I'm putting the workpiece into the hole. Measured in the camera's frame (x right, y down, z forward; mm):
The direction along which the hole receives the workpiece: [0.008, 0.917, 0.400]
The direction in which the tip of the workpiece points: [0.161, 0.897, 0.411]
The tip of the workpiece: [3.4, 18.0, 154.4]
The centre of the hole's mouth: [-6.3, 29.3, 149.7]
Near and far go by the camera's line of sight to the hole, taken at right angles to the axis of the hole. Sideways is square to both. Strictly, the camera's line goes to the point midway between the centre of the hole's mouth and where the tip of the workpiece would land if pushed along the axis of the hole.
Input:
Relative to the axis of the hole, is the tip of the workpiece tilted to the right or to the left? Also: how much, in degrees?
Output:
9° right
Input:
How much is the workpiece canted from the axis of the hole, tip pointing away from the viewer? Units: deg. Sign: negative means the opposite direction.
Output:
1
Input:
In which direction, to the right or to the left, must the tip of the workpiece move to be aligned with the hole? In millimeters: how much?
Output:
9.9 mm left
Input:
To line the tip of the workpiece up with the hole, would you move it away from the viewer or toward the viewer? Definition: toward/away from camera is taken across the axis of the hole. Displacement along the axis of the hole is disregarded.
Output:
toward
